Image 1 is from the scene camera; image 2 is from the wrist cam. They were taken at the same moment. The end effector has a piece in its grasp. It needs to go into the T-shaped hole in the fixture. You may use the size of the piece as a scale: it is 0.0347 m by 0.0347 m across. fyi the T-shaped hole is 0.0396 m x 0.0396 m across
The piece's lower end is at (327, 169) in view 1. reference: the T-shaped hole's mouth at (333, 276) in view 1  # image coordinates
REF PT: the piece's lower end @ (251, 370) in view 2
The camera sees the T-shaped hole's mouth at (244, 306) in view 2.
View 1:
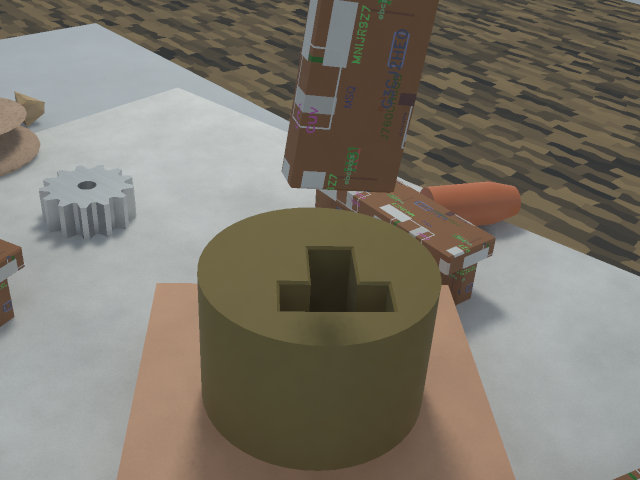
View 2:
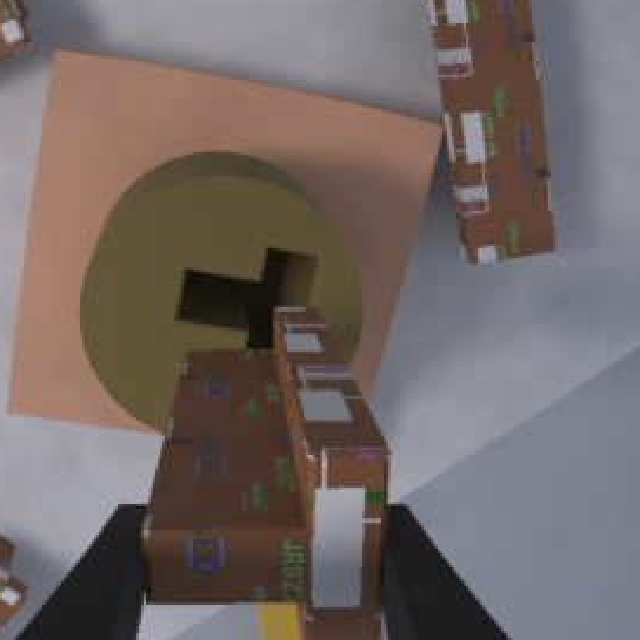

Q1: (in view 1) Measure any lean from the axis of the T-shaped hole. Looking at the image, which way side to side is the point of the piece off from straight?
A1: Left
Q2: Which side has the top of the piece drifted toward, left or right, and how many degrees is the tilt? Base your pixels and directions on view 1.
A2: Right, 7°
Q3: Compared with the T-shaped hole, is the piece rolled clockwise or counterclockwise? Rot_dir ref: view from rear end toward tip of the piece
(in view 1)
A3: counterclockwise
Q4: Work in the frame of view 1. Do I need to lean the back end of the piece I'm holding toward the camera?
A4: Yes.
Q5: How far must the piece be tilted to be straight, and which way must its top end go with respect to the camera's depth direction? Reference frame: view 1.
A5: 6 degrees, top end toward the camera
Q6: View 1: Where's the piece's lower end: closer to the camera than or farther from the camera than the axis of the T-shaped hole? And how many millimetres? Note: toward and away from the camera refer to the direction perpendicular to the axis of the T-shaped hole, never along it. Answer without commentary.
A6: closer, 0.6 mm
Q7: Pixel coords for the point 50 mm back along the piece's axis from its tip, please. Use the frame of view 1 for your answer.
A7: (356, 18)
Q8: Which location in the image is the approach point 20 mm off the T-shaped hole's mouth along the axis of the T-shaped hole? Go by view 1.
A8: (337, 230)
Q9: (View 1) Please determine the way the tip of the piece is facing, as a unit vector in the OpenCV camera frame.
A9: [-0.17, 0.88, 0.44]
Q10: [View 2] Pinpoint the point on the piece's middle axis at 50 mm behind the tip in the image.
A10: (255, 421)
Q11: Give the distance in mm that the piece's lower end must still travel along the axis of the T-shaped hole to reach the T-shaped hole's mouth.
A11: 43.4 mm
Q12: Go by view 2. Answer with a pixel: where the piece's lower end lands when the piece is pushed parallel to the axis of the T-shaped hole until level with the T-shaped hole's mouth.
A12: (241, 320)
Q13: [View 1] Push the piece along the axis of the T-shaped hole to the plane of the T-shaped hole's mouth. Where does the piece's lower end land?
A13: (320, 276)
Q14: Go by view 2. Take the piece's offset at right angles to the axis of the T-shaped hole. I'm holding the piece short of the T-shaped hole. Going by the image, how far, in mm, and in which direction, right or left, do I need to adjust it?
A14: 1.9 mm, right
